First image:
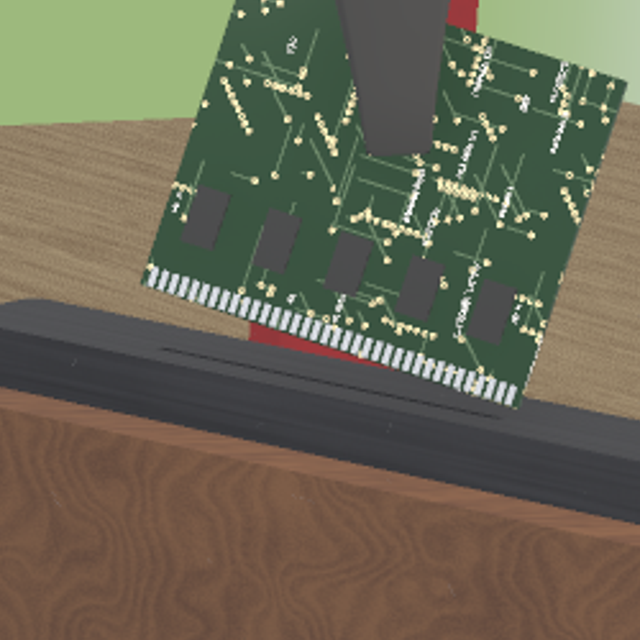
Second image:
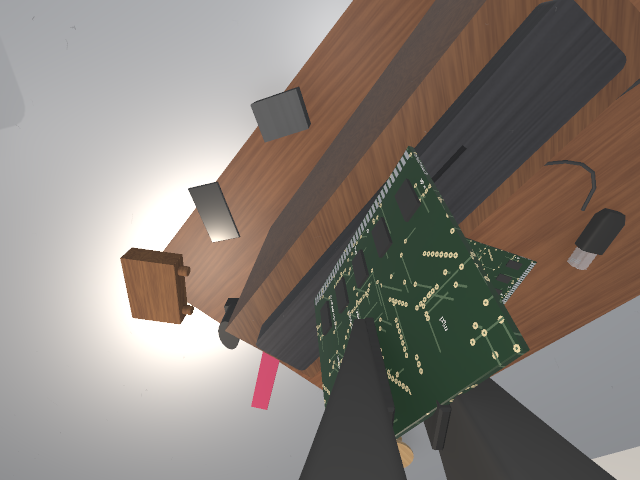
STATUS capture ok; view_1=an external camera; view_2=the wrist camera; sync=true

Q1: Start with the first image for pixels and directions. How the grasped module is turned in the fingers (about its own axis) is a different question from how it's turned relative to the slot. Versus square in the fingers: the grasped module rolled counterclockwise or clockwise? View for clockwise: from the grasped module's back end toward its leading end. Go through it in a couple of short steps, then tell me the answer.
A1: Across its leading end, its midline runs from [148, 287] to [510, 407]
Square in the fingers, that would run from [135, 285] to [515, 407]
So it's rolled about 22° clockwise
Answer: clockwise
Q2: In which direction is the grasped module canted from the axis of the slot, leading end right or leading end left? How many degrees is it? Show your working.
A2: Leading end at [328, 347]
30 mm back along its center line: [381, 190]
If it were straight, that would be at [339, 184]
The difference has a component of 42.2 px right
At about 5.67 px/mm, that's 42.2 / 5.67 = 7.4 mm
Its back end leans asin(7.4 / 30) = 14° that way, so its leading end points left
Answer: 14° left
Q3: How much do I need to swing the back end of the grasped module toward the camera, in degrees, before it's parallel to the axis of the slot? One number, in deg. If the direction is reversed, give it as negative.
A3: 11
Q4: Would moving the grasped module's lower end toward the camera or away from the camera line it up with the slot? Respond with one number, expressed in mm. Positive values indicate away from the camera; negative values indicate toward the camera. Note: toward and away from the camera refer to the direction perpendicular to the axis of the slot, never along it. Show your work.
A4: The first image: leading end at [328, 347], slot at [327, 382]
The second image: leading end at [354, 237], slot at [388, 228]
Let g be the gap along the axis, d the offset away from the first image's camera, and s the offset to the right in the first image
s ≈ -0.2 mm
In the first image it looks 6.4 mm out along the axis: 0.98 g + 0.22 d = 6.4
In the second image it looks -12.1 mm across the axis (right is positive): 0.95 d - 0.31 s = -12.1
Solving: g = 9.4 mm, d = -12.8 mm
Answer: 12.8
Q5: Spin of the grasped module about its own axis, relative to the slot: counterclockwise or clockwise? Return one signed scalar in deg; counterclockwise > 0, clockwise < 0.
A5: 14
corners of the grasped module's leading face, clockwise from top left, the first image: [147, 287], [150, 288], [511, 407], [508, 407]
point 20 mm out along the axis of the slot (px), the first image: [334, 277]
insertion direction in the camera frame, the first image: [-0.11, 0.97, 0.21]
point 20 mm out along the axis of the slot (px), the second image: [394, 256]
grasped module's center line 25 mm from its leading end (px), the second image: [368, 295]
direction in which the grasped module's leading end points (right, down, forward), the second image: [-0.09, -0.69, 0.72]
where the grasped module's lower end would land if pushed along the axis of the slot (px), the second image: [353, 225]
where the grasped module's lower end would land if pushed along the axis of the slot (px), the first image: [325, 398]
